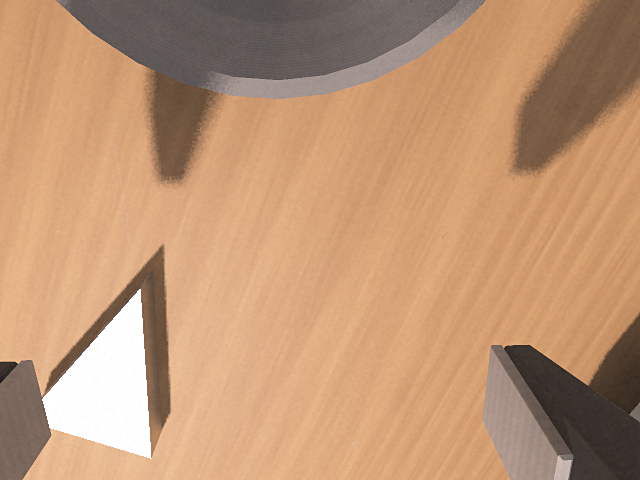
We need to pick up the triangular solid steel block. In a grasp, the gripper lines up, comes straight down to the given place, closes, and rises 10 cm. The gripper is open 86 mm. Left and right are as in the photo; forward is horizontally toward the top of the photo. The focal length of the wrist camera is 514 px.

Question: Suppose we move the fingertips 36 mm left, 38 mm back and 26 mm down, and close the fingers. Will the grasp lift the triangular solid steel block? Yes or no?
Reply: No

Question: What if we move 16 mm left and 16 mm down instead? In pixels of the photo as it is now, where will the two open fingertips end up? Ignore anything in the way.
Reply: [6, 353] and [393, 341]

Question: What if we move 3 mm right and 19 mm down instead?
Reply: [98, 343] and [473, 332]

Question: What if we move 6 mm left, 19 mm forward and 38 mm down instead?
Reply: [79, 239] and [422, 229]
